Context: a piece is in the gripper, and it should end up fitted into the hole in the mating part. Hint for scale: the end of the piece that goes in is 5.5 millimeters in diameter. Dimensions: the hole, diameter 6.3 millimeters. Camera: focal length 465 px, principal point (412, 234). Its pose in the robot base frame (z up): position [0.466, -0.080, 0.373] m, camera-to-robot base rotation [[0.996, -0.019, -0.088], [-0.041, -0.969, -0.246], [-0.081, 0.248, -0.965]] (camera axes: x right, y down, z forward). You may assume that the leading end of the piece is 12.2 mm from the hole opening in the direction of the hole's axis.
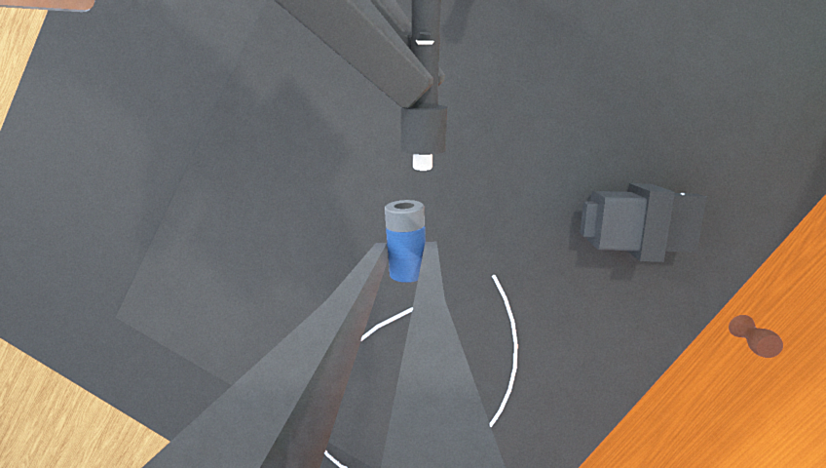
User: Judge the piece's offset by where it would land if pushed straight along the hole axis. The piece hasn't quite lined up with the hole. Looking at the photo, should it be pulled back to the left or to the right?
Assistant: It should be pulled back to the left.
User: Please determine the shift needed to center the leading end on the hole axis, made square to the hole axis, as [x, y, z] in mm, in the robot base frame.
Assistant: [-6.4, 0.1, -0.8]
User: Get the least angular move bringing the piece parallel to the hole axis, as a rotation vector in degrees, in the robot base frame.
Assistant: [-1, 0, 4]
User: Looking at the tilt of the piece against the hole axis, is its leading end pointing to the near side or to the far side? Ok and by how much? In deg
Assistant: 1.2° to the far side
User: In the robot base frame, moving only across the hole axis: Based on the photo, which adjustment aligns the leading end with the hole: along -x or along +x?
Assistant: -x
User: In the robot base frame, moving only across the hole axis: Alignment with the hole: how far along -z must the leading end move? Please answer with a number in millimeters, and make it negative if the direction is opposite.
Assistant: +0.8
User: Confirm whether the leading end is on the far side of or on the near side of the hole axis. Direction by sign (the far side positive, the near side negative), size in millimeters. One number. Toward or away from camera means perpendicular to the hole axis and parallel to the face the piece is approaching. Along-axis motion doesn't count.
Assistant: -1.4
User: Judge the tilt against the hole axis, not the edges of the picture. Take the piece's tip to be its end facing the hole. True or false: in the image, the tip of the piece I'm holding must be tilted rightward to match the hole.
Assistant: True
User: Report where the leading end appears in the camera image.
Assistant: (422, 167)
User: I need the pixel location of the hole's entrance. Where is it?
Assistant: (404, 205)
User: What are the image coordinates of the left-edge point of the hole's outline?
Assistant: (394, 206)
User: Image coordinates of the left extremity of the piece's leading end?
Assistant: (413, 167)
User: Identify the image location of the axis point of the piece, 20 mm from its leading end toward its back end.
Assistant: (424, 99)
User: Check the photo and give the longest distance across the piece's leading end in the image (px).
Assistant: 18
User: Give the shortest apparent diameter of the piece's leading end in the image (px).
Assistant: 5
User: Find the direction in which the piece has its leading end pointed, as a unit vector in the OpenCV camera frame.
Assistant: [-0.01, 0.92, 0.39]
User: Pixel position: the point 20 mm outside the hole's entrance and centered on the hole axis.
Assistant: (400, 142)
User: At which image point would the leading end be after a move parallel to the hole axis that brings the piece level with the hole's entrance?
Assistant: (424, 206)
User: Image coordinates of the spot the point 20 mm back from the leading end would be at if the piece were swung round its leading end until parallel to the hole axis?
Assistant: (419, 99)
